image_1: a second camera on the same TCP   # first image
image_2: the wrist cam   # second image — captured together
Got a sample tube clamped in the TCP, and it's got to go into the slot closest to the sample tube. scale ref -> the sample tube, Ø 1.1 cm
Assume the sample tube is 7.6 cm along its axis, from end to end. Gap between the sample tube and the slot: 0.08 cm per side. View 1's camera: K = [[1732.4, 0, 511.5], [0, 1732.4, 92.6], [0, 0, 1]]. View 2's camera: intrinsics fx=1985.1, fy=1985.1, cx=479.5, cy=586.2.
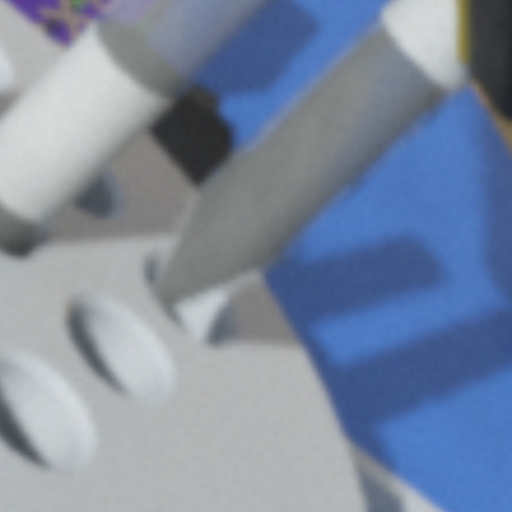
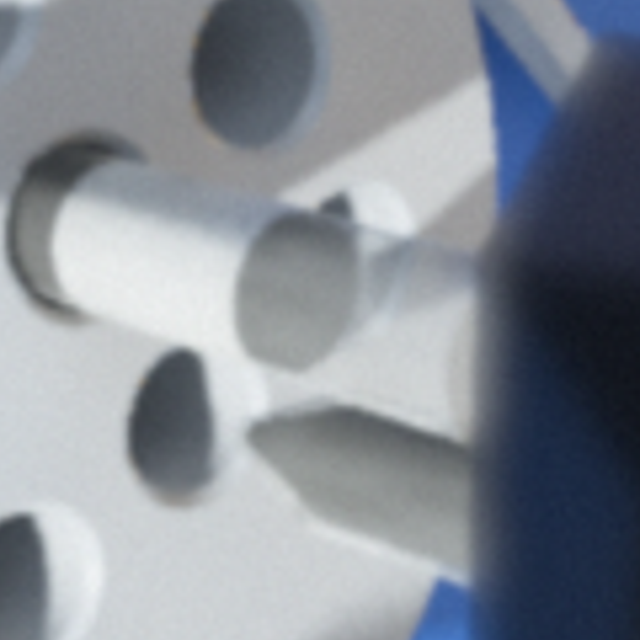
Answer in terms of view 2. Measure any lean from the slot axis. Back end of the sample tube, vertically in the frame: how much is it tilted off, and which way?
2°, up
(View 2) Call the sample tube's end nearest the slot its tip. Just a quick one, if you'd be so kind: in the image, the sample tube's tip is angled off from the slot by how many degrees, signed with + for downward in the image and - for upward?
+2°
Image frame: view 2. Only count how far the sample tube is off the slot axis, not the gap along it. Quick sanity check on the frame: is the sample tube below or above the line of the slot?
Above
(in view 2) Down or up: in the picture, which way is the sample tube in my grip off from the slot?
up
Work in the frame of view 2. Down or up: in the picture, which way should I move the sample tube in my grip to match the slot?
down
